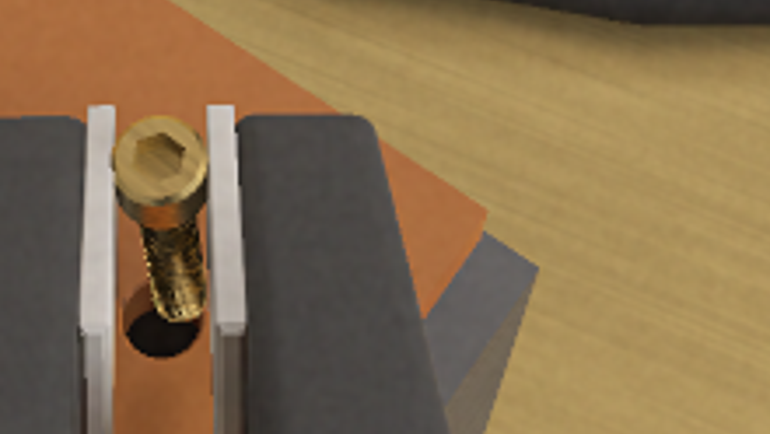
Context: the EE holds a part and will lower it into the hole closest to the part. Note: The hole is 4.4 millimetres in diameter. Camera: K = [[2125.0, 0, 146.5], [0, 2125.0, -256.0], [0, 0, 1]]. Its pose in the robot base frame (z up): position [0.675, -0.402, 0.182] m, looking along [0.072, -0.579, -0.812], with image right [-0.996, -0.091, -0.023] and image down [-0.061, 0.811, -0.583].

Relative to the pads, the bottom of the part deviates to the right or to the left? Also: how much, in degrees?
right, 4 degrees

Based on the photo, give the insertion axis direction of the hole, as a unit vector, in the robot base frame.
[0.00, 0.00, -1.00]

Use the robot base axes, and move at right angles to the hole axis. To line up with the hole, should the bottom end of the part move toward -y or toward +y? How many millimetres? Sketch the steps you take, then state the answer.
Move to the right ≈ -1.1 mm, along [-0.99, -0.12, 0.00]
Move away from the viewer ≈ 0.1 mm, along [0.12, -0.99, 0.00]
y: -1.1 × -0.12 + 0.1 × -0.99 = 0.0 mm
=> 0.0 mm

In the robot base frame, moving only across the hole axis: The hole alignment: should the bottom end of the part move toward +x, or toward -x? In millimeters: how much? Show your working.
Move to the right ≈ -1.1 mm, along [-0.99, -0.12, 0.00]
Move away from the viewer ≈ 0.1 mm, along [0.12, -0.99, 0.00]
x: -1.1 × -0.99 + 0.1 × 0.12 = 1.1 mm
=> +x, 1.1 mm

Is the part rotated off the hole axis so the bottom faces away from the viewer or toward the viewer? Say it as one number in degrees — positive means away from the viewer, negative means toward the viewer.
-1

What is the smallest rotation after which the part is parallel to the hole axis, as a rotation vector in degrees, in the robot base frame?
[0, -3, 0]

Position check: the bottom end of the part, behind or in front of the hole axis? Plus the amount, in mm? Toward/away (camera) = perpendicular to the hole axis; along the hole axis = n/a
in front, 0.1 mm

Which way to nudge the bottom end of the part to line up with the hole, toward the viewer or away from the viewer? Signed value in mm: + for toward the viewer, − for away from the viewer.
-0.1

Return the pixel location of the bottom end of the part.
[180, 297]

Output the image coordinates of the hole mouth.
[161, 318]

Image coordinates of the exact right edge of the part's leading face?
[208, 295]

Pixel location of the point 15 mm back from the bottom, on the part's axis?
[161, 178]

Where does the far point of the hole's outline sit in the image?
[160, 280]

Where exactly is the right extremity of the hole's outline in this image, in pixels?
[201, 317]

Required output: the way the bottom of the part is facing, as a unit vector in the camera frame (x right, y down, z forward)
[0.07, 0.59, 0.80]

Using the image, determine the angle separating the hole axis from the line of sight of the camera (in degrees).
21 degrees

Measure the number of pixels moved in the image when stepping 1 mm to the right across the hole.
18.1

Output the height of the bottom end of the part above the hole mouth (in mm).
3.3 mm

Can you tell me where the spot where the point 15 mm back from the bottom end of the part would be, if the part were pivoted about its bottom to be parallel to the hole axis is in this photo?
[177, 181]

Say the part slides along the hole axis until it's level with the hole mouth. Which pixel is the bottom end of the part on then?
[181, 319]
